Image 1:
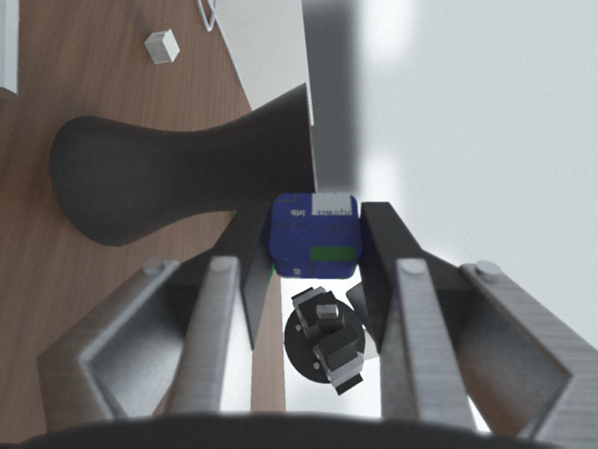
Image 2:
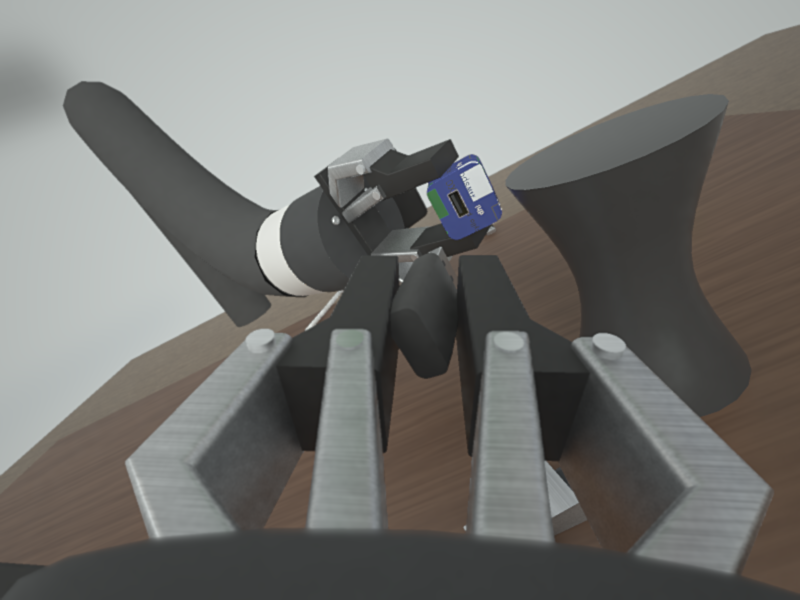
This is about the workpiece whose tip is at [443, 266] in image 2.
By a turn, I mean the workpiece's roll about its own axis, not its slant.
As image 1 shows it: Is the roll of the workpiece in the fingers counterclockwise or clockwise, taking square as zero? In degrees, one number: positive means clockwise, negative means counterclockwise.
28.4
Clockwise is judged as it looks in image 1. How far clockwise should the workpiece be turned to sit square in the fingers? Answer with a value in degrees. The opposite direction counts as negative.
-28.4
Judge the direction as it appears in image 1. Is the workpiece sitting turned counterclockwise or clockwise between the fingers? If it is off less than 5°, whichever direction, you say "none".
clockwise
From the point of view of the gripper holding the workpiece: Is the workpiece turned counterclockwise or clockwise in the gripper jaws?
counterclockwise
